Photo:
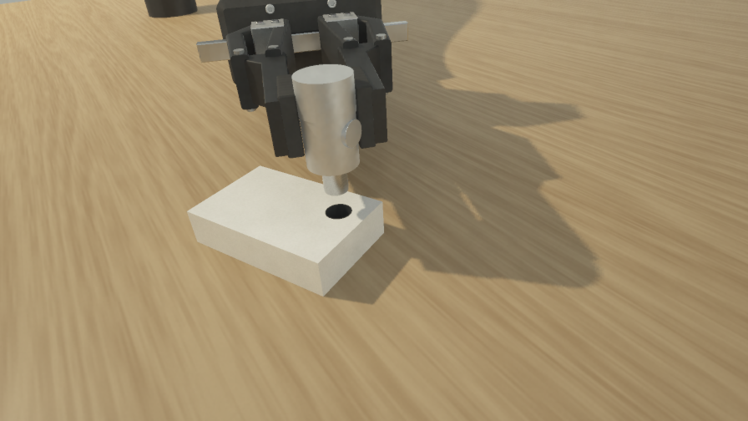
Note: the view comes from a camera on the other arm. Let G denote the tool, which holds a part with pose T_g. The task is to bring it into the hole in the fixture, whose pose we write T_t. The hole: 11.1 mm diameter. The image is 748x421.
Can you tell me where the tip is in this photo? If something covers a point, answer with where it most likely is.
x=336, y=189

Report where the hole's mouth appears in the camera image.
x=338, y=211

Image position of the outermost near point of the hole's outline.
x=339, y=219

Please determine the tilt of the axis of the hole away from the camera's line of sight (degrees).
56.0°

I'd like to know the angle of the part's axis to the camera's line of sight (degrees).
58.7°

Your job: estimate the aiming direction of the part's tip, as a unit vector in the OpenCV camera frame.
[0.05, 0.82, 0.56]

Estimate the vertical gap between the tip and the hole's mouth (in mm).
10.4 mm

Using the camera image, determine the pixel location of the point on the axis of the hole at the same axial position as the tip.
x=336, y=189

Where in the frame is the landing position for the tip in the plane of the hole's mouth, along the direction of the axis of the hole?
x=339, y=211
